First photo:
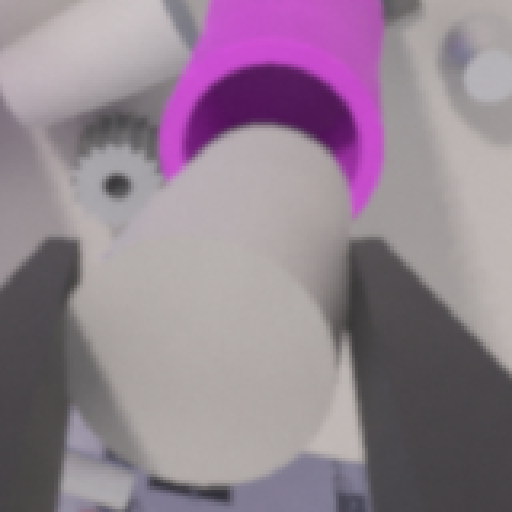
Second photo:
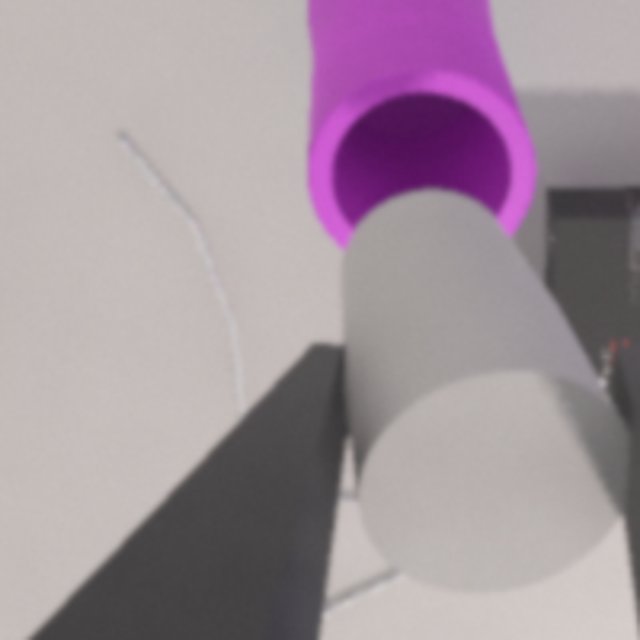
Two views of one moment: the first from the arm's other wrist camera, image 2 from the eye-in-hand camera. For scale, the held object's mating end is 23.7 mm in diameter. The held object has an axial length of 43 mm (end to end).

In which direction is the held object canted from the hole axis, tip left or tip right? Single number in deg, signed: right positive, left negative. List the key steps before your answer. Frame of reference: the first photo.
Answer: Tip at (267, 206)
30 mm back along its center line: (221, 308)
If it were straight, that would be at (247, 310)
The difference has a component of 26.4 px left
At about 10.35 px/mm, that's 26.4 / 10.35 = 2.6 mm
Its tail end leans asin(2.6 / 30) = 5° that way, so its tip points right
Final answer: +5
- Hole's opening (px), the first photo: (271, 149)
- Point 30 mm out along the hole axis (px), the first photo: (256, 227)
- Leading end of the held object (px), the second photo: (426, 268)
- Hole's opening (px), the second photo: (421, 176)
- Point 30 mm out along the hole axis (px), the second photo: (437, 286)
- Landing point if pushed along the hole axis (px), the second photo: (415, 180)
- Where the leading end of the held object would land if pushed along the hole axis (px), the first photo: (278, 145)

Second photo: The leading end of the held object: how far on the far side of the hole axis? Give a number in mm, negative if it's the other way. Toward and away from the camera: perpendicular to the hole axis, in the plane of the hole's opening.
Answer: +0.5

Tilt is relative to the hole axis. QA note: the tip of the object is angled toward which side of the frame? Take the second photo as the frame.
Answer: Left

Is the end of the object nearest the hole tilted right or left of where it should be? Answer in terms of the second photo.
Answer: left
